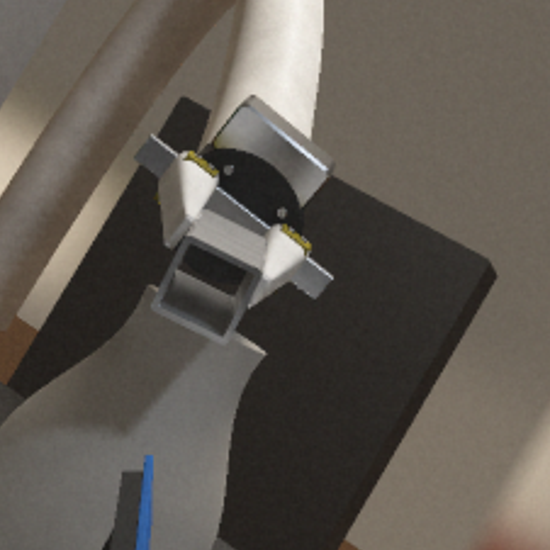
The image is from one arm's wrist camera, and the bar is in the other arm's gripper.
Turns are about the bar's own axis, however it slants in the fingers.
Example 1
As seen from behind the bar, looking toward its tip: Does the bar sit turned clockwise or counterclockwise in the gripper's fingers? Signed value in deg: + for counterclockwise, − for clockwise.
-12
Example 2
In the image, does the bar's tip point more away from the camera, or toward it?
Toward
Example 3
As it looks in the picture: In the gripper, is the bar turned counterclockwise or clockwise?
Counterclockwise
